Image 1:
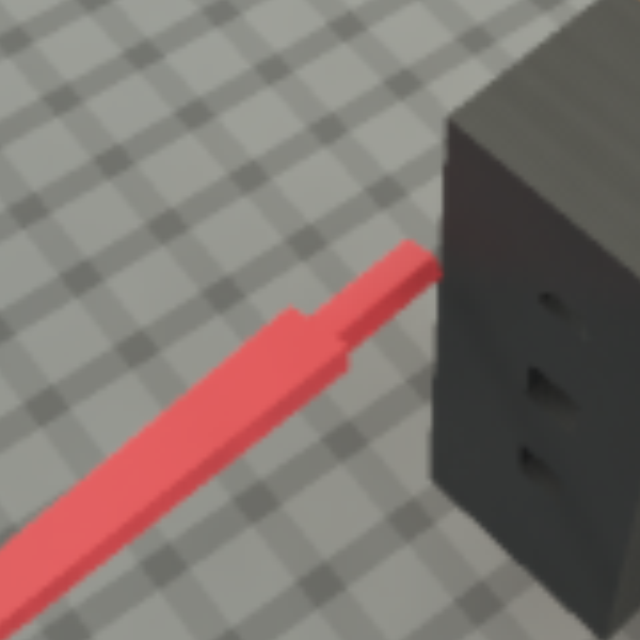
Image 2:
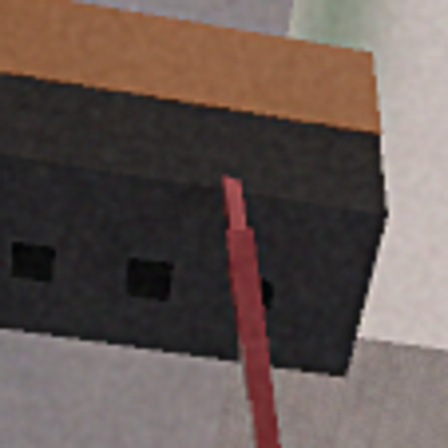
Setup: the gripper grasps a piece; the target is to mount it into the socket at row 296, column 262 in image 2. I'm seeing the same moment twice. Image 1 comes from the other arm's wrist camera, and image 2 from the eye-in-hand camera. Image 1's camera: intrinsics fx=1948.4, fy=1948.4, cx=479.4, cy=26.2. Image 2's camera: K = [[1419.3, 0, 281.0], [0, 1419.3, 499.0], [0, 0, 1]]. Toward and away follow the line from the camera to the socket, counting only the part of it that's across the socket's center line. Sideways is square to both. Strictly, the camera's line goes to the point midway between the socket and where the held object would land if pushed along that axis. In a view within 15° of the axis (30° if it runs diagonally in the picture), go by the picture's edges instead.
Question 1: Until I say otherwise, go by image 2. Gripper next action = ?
Swing the piece's tail end 6° left and 4° closer to the camera, pivoting on its leading end. Turn it 11° clockwise, as seen from its tail end. Move the piece 4.1 mm right and 15.2 mm farther from the camera. Then guide it straight in.
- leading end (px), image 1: (421, 254)
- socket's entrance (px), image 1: (564, 313)
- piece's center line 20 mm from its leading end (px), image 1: (250, 394)
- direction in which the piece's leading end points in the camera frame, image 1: [0.66, -0.48, 0.57]
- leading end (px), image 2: (232, 193)
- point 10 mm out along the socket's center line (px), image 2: (261, 343)
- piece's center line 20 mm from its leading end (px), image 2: (246, 298)
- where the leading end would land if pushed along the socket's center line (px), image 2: (232, 186)
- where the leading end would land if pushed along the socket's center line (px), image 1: (435, 243)
